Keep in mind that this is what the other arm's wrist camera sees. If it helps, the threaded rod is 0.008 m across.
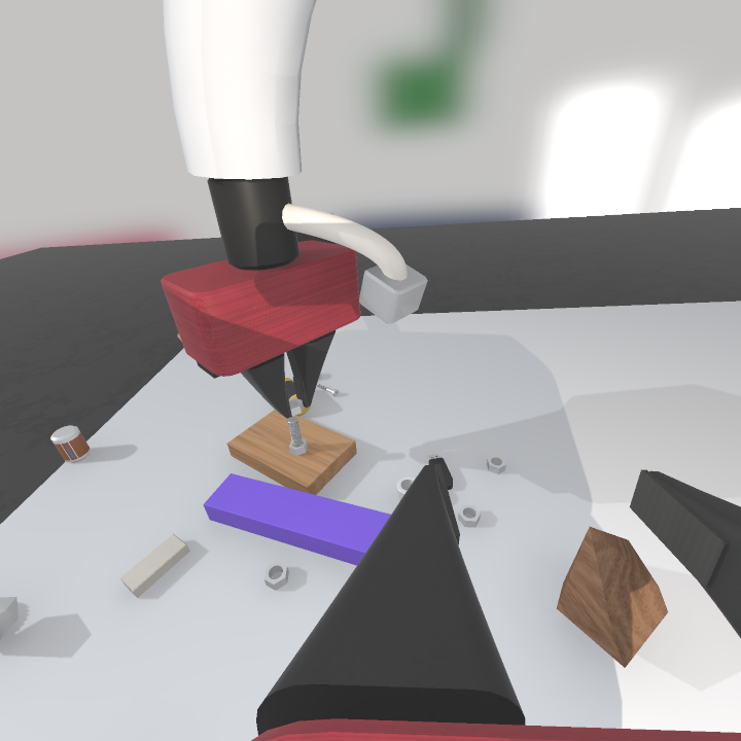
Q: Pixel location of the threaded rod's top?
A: [292, 419]

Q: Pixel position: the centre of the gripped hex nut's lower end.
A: [294, 410]

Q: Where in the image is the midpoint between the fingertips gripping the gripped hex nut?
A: [295, 409]

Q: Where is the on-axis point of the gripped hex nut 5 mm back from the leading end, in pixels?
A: [293, 405]

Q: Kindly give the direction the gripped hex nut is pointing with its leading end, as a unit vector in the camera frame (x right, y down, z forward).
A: [0.11, 0.85, 0.52]

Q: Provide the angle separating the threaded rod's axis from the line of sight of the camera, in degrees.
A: 53.6

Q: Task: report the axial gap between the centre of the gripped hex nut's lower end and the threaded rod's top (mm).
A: 7

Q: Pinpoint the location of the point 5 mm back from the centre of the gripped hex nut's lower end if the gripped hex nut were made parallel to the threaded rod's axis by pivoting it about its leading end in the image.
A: [293, 405]

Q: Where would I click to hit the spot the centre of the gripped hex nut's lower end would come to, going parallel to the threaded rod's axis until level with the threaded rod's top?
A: [296, 417]

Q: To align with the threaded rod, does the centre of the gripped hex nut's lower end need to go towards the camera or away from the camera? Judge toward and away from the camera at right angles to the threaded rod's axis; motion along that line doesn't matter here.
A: Towards

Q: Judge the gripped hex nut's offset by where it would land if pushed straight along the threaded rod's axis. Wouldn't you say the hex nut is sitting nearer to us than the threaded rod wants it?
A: No

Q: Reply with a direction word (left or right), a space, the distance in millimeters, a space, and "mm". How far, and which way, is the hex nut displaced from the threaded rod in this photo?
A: right 3 mm

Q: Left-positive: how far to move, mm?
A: 3 mm

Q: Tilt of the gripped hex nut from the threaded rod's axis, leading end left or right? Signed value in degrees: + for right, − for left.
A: 2.7

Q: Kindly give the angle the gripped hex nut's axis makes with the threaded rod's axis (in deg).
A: 2.7
